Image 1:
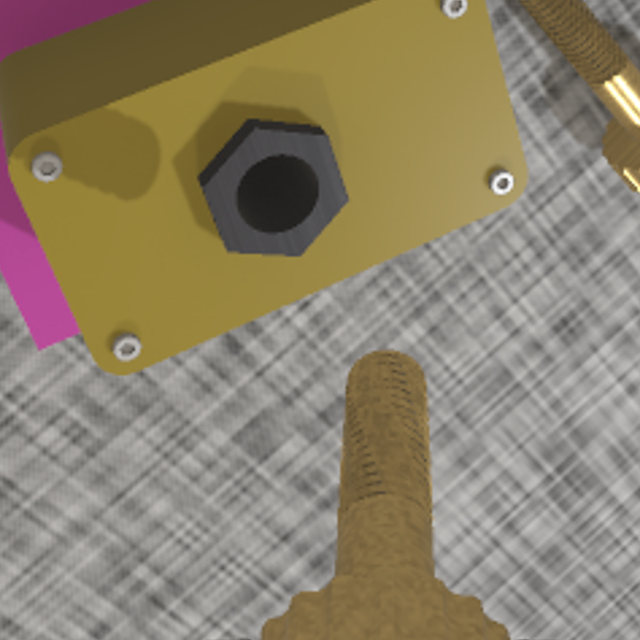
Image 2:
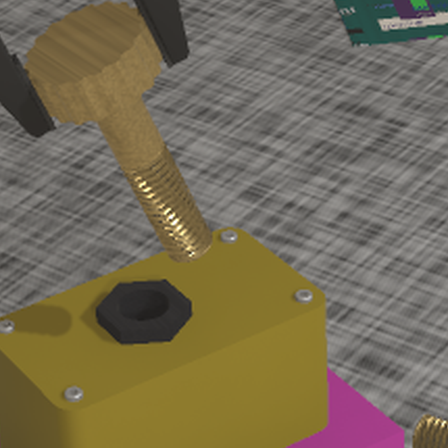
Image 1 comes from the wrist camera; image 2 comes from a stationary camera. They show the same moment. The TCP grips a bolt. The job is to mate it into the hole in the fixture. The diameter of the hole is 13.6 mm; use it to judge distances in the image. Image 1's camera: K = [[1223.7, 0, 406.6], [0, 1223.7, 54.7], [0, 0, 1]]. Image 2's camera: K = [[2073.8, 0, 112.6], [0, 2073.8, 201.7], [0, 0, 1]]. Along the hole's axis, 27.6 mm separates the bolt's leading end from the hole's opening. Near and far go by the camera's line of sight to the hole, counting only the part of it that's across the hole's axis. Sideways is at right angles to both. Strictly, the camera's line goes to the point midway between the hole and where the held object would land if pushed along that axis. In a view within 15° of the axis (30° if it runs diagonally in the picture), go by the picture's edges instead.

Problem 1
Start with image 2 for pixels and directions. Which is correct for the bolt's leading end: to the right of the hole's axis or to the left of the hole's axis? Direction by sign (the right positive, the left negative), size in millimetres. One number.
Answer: 12.7
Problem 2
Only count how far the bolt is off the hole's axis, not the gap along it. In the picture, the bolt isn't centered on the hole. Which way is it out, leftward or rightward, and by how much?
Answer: Rightward, 12.7 mm
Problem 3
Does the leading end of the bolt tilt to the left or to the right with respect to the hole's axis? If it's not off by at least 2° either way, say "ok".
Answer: Right
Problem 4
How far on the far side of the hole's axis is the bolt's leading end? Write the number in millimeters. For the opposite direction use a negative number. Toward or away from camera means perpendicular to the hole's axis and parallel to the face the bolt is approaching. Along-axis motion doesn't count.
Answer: -16.5
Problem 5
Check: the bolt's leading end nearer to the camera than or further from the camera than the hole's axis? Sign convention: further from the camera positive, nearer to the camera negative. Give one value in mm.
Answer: -16.5
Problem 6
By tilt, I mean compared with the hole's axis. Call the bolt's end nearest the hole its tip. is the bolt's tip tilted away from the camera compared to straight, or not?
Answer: yes
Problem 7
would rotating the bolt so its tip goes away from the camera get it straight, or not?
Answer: no
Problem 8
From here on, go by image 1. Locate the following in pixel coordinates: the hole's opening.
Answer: (278, 194)
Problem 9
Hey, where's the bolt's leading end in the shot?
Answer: (386, 382)
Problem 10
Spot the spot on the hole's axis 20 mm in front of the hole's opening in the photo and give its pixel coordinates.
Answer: (313, 251)
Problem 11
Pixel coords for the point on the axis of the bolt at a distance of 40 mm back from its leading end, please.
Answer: (384, 588)
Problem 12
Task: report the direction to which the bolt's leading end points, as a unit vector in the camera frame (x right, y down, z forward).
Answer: [-0.01, -0.34, 0.94]
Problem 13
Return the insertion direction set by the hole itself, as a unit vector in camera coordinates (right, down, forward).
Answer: [-0.35, -0.31, 0.88]
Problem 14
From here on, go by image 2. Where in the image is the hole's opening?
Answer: (143, 304)
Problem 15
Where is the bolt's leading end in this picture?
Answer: (191, 246)
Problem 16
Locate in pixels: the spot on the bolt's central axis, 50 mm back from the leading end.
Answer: (108, 90)
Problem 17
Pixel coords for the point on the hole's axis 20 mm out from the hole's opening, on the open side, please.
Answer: (138, 238)
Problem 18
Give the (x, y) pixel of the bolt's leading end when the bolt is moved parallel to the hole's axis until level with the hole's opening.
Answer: (197, 339)
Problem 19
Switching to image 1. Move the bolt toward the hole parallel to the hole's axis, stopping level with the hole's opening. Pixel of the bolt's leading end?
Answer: (330, 291)
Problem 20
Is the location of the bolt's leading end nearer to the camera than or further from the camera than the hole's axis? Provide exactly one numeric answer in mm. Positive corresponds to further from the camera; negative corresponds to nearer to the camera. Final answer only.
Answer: 20.8
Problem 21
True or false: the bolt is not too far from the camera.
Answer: False
